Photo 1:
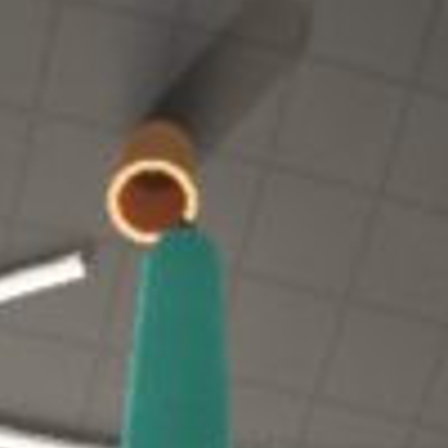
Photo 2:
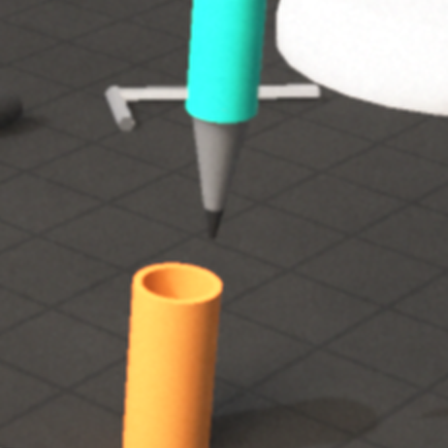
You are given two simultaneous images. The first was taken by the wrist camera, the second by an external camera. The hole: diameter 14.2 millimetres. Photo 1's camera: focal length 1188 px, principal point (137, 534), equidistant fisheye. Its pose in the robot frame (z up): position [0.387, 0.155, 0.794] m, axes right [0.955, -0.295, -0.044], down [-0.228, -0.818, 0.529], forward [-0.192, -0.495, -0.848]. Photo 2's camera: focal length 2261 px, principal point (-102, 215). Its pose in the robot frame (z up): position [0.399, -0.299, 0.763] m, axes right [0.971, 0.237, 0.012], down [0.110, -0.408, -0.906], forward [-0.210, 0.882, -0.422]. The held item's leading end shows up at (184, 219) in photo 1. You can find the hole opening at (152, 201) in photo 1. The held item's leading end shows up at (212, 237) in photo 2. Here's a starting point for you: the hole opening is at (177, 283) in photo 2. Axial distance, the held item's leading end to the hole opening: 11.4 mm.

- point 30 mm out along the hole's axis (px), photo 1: (146, 248)
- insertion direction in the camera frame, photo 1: [0.04, -0.53, 0.85]
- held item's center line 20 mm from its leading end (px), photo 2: (219, 141)
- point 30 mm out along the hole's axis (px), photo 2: (187, 141)
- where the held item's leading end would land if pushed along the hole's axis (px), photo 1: (185, 202)
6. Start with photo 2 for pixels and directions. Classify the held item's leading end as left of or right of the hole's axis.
right
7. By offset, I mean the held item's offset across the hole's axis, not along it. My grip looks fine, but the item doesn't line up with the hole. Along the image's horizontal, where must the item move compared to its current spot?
To the left of it.
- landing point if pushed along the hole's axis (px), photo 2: (208, 291)
